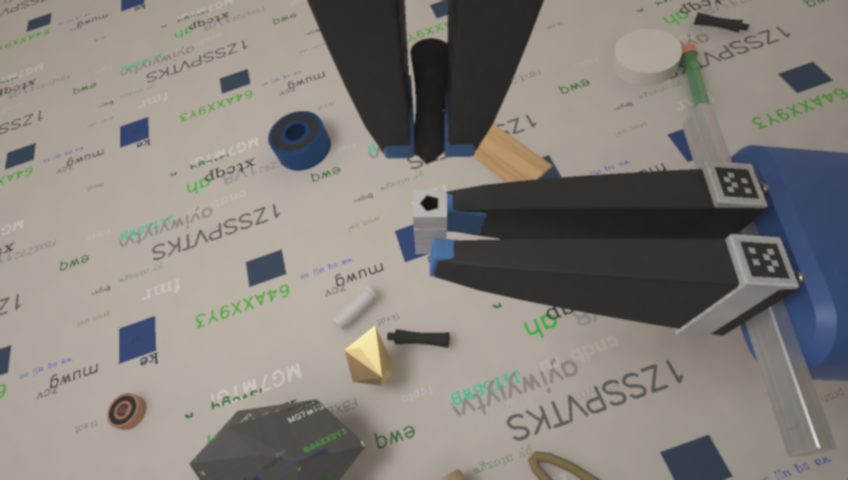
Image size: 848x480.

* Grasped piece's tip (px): (428, 157)
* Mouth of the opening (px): (430, 203)
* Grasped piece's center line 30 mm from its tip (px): (430, 76)
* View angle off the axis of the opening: 35 degrees
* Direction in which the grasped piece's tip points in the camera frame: [-0.01, 0.49, 0.87]
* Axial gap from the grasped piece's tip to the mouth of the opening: 17.2 mm
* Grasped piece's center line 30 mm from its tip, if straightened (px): (426, 73)
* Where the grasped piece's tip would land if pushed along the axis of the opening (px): (428, 193)

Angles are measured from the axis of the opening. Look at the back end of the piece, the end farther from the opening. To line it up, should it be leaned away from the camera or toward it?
Away

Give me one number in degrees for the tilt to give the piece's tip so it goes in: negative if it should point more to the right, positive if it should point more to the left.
-2°

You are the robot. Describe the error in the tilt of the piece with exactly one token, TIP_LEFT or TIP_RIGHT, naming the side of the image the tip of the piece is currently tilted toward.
TIP_LEFT

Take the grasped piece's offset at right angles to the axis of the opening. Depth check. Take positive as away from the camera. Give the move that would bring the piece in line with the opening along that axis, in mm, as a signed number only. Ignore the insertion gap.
-3.6

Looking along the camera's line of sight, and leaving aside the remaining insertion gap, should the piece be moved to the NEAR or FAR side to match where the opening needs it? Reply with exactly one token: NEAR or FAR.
NEAR
